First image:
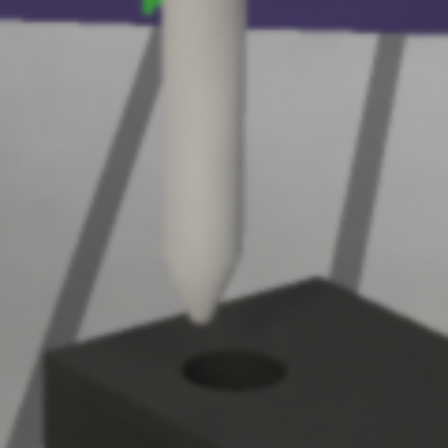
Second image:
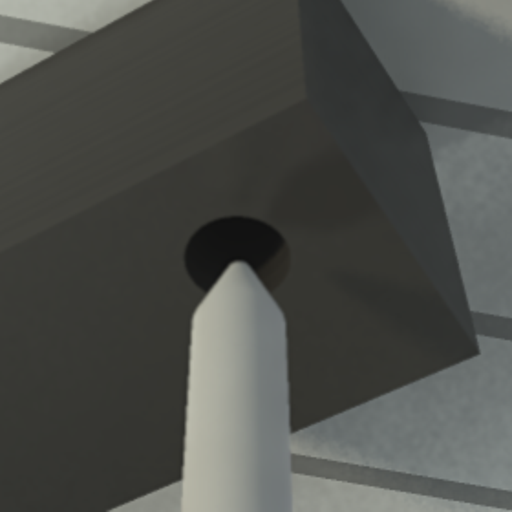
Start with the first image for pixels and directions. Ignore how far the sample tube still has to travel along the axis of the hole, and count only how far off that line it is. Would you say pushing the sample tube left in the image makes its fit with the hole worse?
Yes
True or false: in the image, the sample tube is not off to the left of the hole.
False
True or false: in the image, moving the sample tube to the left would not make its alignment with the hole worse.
False
